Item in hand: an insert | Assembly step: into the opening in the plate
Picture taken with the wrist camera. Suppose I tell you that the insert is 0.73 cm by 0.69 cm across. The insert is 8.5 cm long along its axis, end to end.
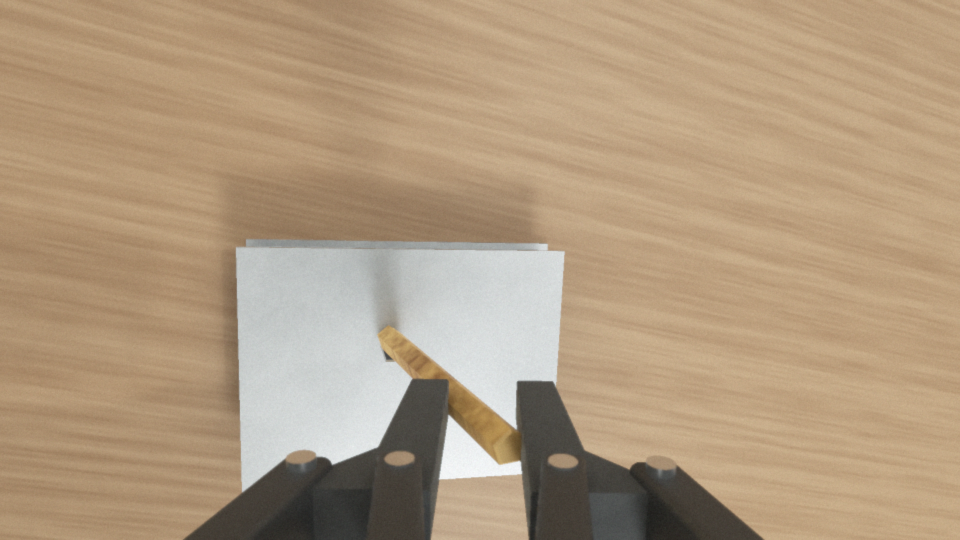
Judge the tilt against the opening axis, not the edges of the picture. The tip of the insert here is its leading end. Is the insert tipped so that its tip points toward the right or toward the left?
Its tip points toward the left.
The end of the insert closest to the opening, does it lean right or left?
It leans left.
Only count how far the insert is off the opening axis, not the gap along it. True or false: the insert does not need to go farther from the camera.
False
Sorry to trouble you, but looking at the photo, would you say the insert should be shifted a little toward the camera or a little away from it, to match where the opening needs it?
away
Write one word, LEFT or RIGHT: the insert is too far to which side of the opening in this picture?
LEFT
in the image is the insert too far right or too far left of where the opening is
too far left
